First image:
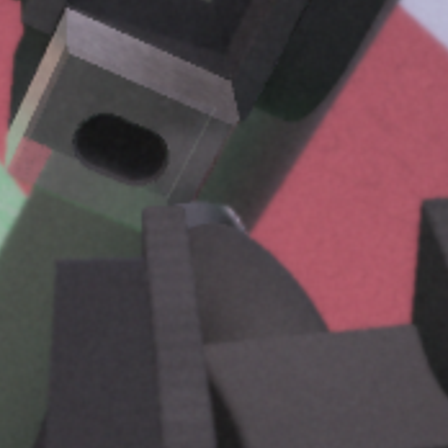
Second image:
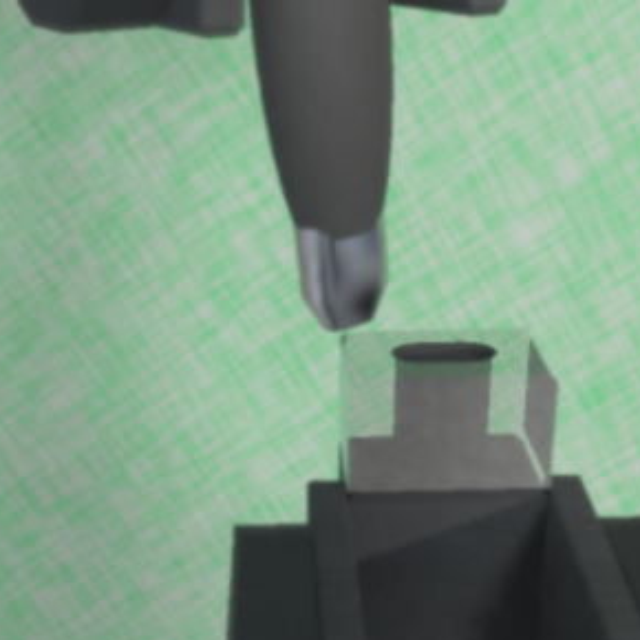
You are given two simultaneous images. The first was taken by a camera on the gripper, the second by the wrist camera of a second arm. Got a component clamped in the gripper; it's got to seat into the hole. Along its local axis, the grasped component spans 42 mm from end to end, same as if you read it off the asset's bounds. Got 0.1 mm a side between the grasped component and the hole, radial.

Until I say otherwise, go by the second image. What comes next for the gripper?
Tilt the component's back end 5° right and 8° away from the camera, pivoting on its tip. Roll it 27° clockwise, as seen from its back end. Shift the component 6.1 mm right and 1.4 mm toward the camera. Then push it straight in.
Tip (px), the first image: (188, 217)
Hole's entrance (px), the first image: (121, 150)
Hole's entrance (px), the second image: (443, 352)
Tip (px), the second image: (348, 321)
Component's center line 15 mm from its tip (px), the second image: (326, 78)
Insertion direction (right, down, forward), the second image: [0.02, 0.87, 0.49]
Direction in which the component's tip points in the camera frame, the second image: [0.12, 0.79, 0.60]
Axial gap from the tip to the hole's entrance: 1.6 mm
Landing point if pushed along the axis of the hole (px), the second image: (348, 345)
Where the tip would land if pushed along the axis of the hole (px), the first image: (187, 207)
